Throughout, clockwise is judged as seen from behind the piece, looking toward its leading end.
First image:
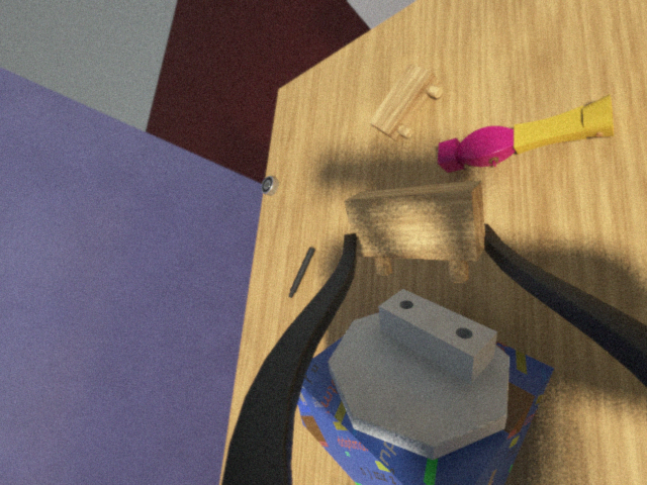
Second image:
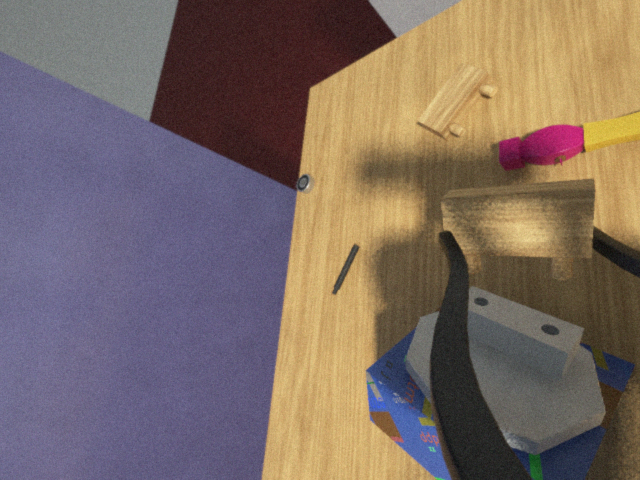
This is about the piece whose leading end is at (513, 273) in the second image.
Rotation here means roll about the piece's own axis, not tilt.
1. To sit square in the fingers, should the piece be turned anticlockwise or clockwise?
Anticlockwise
